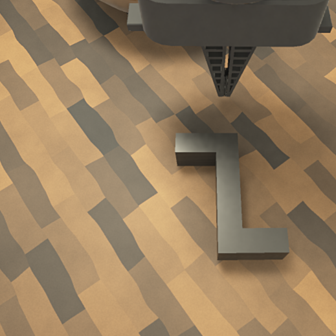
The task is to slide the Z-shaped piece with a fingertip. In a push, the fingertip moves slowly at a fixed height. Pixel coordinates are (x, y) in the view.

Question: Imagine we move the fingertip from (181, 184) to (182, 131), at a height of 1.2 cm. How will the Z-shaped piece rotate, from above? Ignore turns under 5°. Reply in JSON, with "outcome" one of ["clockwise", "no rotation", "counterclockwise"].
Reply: {"outcome": "clockwise"}
